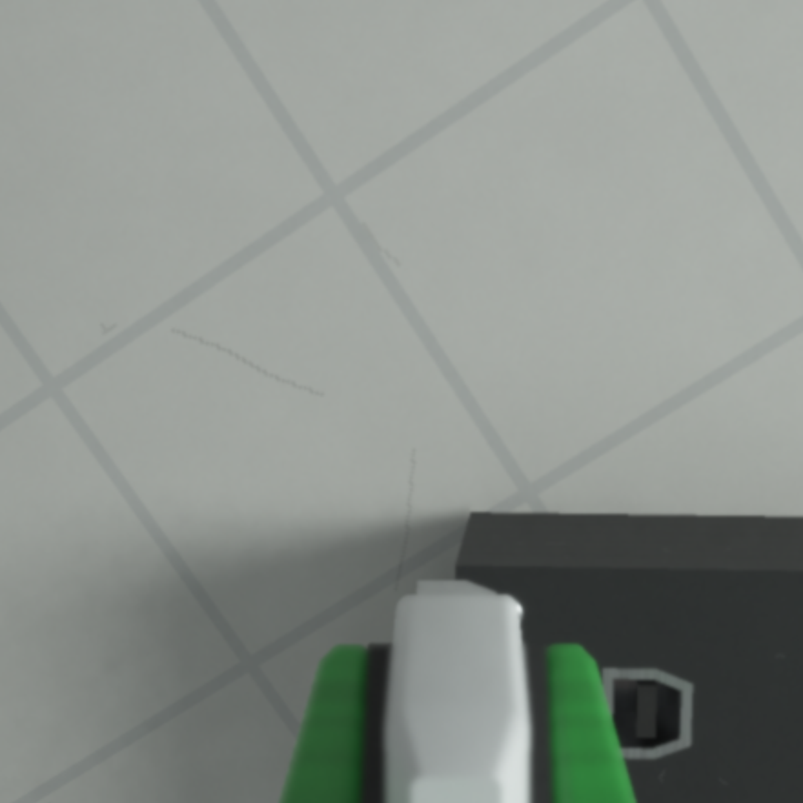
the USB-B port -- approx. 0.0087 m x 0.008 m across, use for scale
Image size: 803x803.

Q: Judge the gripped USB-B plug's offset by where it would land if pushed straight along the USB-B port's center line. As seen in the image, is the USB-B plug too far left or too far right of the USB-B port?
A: Too far left
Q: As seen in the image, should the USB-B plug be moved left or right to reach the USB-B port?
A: Right
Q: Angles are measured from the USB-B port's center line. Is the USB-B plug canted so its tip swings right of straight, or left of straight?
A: Left
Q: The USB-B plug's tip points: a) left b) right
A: a
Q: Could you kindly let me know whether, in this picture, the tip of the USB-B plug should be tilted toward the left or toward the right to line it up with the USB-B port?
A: The tip should be tilted toward the right.
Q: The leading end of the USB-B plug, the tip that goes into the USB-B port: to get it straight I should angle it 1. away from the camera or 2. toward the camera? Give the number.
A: 1
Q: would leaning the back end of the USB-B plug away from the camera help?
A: no
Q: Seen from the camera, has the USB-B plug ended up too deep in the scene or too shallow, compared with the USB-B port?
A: Too shallow
